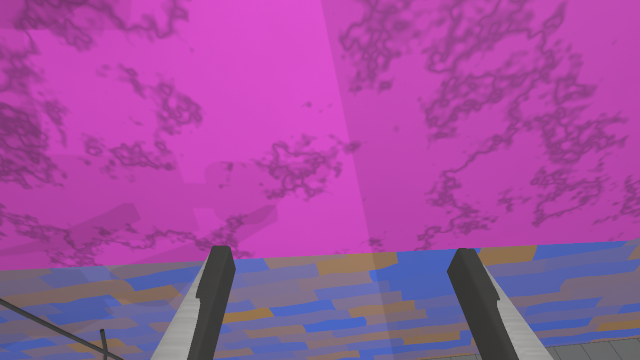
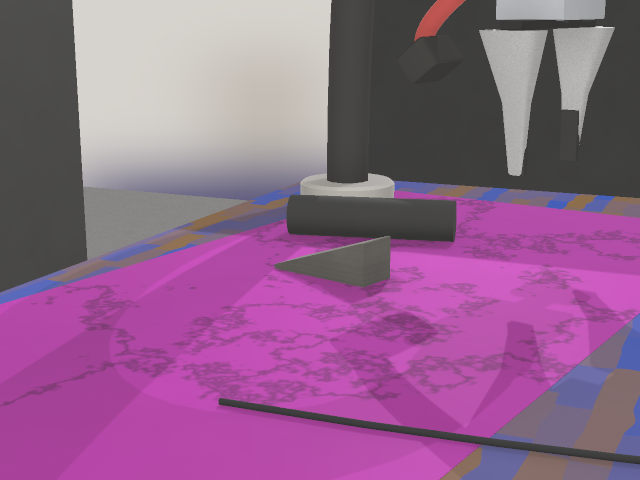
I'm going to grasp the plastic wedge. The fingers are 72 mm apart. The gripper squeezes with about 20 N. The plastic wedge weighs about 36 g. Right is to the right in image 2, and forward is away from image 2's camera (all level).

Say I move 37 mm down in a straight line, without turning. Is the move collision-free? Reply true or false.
true
